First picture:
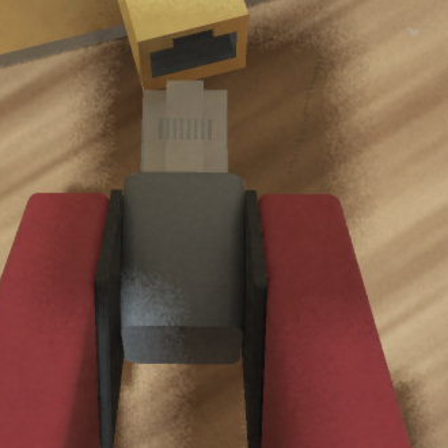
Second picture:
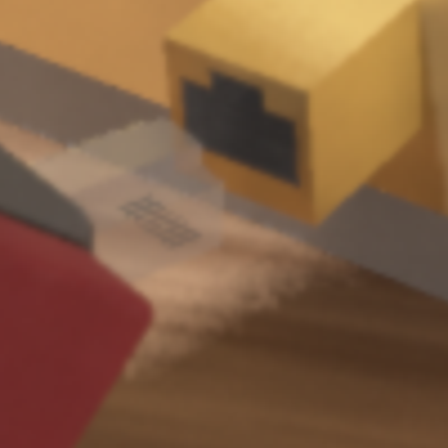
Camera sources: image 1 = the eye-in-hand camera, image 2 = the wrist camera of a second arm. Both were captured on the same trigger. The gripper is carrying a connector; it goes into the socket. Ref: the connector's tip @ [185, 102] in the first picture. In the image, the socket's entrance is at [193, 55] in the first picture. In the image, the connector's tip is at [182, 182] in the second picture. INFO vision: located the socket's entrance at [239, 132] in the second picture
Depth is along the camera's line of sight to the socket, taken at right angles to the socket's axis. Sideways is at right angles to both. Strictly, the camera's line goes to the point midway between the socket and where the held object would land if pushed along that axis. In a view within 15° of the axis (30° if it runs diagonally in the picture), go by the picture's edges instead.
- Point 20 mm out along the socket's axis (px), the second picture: [97, 256]
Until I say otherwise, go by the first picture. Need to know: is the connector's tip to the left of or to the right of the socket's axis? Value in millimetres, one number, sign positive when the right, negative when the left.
-3.0
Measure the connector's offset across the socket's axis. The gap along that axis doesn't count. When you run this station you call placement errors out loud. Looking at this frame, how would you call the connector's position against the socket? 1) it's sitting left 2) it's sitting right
1
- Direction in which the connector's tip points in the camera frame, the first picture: [0.02, -0.91, 0.41]
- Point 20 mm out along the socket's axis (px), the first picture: [232, 184]
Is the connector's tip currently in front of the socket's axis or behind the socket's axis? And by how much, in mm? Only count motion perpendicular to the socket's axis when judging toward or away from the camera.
Behind, 2.9 mm
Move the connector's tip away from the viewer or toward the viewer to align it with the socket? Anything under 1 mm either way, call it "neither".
Toward
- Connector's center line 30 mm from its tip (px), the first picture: [182, 297]
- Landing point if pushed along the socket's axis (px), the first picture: [176, 70]
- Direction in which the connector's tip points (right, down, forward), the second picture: [0.71, -0.34, 0.61]
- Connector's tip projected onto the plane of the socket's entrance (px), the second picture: [217, 151]
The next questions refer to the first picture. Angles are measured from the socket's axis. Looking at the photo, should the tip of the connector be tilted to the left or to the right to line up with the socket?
To the left.
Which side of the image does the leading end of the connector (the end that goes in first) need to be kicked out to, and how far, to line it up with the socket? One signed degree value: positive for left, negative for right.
14.0°
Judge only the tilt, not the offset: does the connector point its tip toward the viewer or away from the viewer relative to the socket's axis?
Away
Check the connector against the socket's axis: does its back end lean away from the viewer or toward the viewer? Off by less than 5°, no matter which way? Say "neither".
Toward
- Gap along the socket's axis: 5.1 mm
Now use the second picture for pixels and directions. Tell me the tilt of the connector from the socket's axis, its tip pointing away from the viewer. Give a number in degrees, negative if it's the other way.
-3.9
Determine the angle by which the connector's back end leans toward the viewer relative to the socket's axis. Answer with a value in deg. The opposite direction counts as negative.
-3.9
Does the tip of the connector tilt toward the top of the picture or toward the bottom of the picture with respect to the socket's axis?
Down
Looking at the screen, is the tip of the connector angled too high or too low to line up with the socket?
Too low
